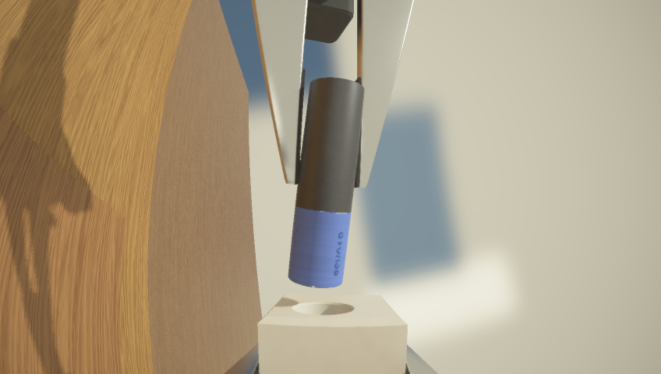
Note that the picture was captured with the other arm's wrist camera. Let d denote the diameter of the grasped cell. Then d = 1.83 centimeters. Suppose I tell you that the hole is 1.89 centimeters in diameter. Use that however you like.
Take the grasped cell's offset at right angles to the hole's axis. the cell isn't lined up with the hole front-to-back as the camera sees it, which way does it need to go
forward, toward the camera
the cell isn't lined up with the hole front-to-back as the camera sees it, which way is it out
back, away from the camera
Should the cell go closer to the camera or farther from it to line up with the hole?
Closer
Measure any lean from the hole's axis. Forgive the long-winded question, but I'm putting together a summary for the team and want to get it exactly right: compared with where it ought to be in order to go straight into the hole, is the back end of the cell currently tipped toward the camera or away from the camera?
Toward
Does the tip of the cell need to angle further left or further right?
Further right
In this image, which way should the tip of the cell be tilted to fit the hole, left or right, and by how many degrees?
Right, 6 degrees
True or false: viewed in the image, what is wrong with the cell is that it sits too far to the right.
False
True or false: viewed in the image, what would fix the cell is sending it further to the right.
True
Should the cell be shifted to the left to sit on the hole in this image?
No
